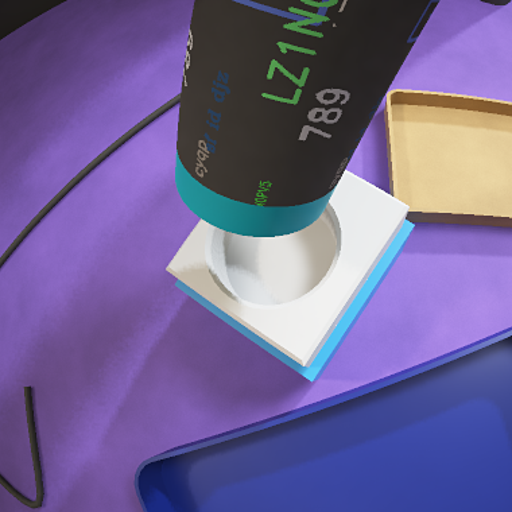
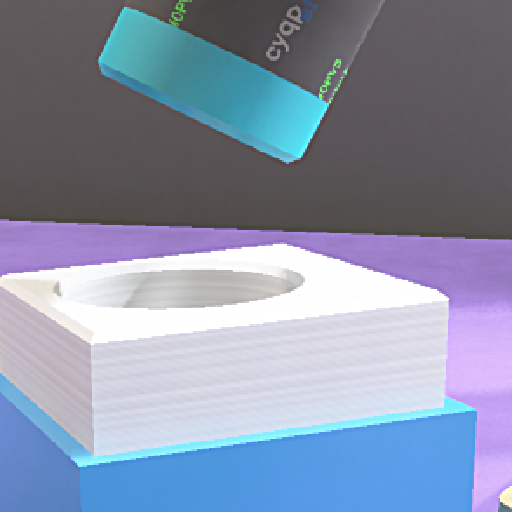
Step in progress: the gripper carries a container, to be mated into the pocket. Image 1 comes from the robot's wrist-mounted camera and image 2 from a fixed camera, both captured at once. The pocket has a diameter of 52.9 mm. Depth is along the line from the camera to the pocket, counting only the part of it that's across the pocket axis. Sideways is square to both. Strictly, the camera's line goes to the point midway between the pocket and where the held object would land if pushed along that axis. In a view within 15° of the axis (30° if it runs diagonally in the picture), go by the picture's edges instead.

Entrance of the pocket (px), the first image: (271,239)
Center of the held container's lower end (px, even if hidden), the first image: (253,180)
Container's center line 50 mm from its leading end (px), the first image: (296,38)
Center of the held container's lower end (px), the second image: (194,118)
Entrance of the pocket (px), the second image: (177,282)
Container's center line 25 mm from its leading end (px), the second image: (247,12)
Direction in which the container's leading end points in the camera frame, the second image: [-0.42, 0.86, 0.29]
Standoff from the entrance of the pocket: 36.1 mm
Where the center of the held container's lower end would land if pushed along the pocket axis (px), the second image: (196,276)
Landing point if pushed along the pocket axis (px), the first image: (272,222)
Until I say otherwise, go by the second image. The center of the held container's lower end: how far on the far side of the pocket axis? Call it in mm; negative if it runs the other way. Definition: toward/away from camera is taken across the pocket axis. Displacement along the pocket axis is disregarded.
6.1
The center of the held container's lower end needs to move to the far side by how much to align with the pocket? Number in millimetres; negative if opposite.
-6.1
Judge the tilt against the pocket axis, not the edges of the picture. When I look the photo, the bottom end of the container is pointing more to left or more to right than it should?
left
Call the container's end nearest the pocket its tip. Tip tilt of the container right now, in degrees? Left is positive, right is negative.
+28.3°
